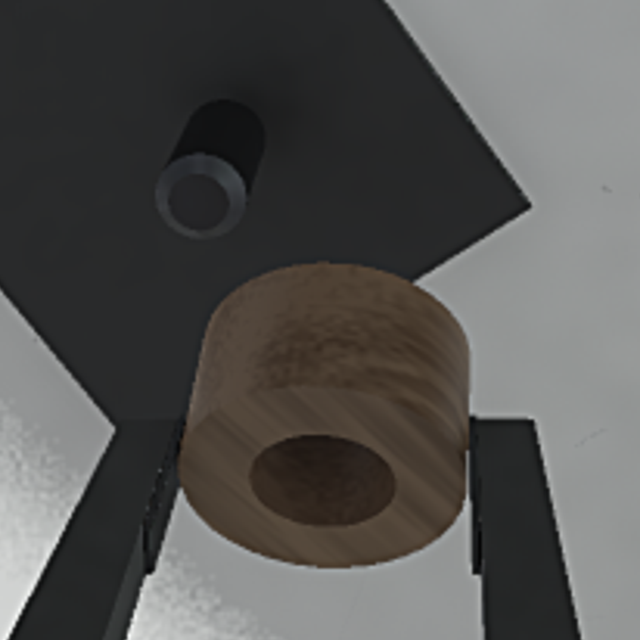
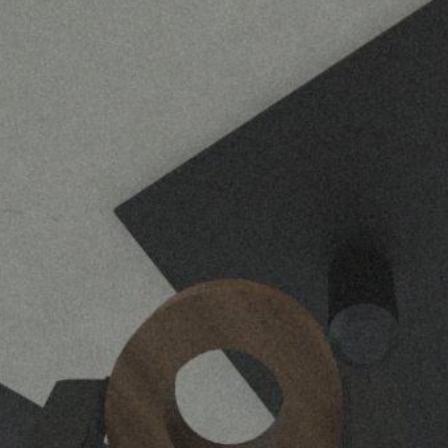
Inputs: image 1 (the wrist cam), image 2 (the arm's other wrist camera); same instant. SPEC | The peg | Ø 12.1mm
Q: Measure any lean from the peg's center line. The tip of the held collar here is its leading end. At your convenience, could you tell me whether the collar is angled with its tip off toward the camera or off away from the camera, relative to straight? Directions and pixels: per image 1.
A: Toward
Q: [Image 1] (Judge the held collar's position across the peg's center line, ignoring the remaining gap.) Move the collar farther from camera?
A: No
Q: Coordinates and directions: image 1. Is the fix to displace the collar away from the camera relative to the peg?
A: No
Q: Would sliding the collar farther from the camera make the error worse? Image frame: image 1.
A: Yes
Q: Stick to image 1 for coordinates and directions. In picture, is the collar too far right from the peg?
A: Yes
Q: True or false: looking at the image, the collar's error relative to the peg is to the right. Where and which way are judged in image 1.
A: True
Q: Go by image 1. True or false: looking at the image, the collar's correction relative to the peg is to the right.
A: False
